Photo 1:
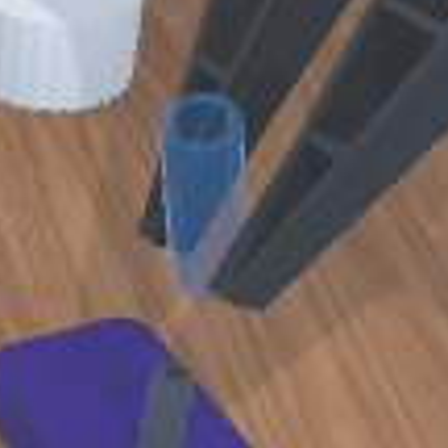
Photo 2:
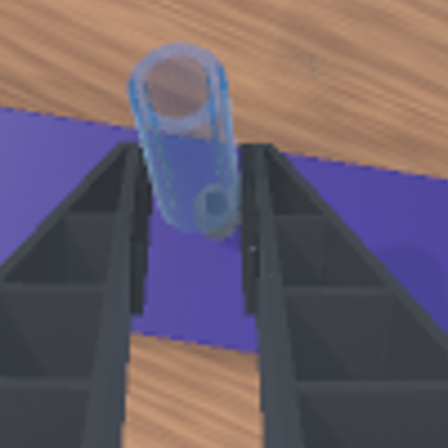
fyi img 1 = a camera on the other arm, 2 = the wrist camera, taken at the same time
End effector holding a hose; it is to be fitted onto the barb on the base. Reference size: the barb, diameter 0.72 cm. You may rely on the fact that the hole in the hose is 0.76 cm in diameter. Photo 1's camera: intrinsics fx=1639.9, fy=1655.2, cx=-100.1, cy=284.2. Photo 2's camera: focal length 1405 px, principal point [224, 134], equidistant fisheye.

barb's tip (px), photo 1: [174, 372]
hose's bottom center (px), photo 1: [208, 272]
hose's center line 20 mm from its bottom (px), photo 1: [203, 178]
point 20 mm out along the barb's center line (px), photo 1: [193, 268]
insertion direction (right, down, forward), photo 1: [-0.04, 0.79, 0.62]
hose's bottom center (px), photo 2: [198, 194]
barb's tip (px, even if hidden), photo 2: [217, 203]
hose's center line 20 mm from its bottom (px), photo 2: [185, 128]
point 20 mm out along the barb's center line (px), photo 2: [216, 189]
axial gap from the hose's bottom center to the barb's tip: 0.0204 m
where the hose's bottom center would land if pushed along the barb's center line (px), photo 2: [200, 208]
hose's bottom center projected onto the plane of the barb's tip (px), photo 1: [187, 379]
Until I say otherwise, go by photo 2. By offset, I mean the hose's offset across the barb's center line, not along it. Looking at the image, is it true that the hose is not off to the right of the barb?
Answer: Yes
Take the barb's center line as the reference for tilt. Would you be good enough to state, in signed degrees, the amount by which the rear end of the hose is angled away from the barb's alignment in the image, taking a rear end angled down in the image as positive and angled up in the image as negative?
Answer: -17°
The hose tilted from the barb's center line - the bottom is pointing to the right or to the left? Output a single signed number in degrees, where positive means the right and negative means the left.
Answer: 3
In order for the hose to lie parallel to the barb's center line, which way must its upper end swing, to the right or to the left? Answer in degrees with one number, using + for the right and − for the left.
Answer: 3
